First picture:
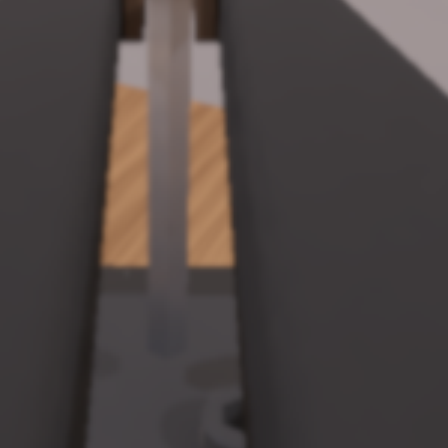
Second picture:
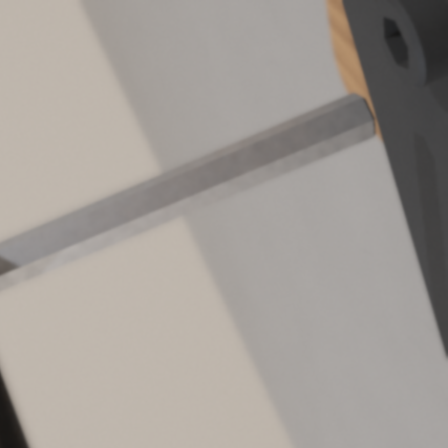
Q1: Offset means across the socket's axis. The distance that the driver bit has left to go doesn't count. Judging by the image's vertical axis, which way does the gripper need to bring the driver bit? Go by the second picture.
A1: Up

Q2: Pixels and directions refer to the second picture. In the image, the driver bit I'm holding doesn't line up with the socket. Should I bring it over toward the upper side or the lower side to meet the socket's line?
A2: upper

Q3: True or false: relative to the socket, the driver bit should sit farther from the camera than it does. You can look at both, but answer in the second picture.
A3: False

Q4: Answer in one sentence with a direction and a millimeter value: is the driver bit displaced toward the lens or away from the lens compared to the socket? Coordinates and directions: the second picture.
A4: It is displaced 10 mm away from the lens.
